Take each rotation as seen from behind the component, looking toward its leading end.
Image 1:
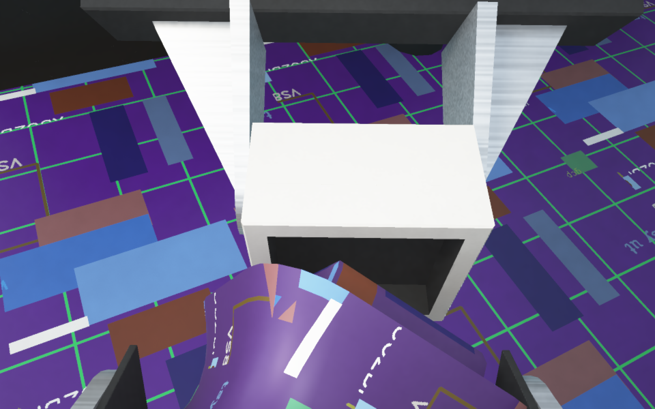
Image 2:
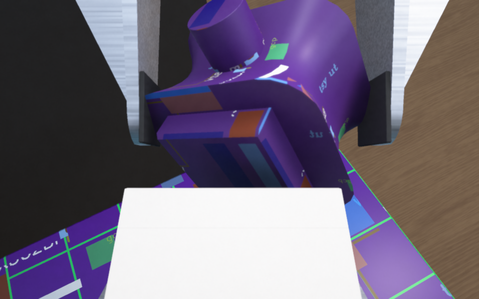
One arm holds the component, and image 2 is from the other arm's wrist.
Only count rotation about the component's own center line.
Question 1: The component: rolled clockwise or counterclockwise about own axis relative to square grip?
Clockwise
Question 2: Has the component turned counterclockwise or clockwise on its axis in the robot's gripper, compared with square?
Clockwise
